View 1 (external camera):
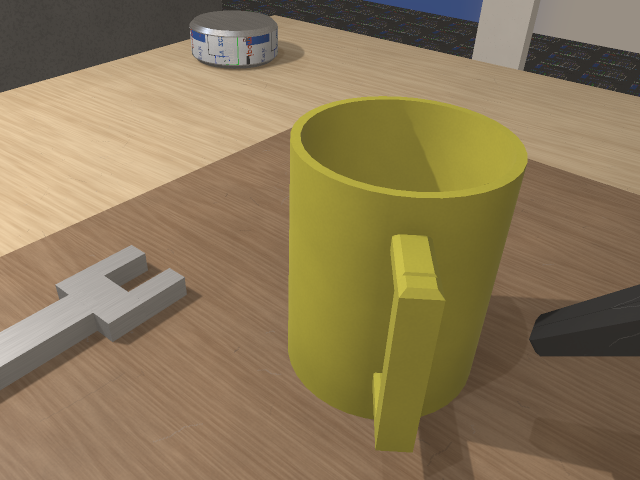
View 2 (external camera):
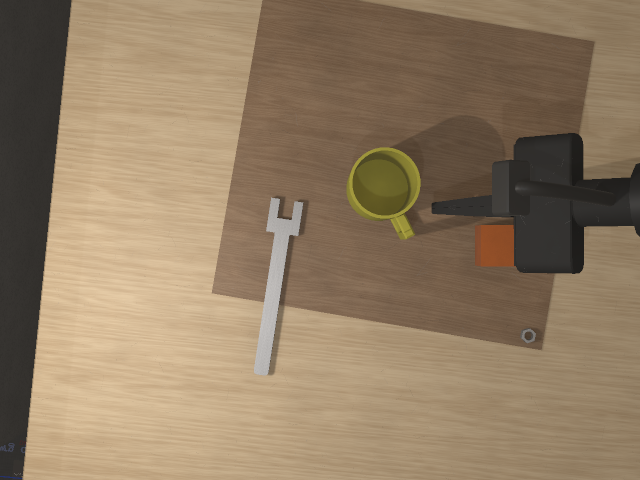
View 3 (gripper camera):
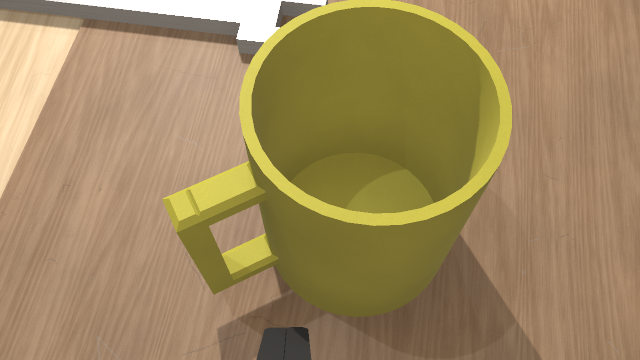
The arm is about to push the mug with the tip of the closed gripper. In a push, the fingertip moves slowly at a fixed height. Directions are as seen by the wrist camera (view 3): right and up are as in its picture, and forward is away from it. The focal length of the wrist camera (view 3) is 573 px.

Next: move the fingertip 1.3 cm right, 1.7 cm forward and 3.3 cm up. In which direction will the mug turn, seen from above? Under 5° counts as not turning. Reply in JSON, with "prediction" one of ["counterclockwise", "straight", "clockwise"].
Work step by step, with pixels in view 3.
The push goes from (286, 333) to (329, 222).
In view 3, it goes mostly up.
The center of mass is at (348, 191). Projected to the push's height, it's at (350, 172).
The push's line passes through the center of mass.
Pushing up, through the center of mass, slides it with almost no turn.
Answer: {"prediction": "straight"}
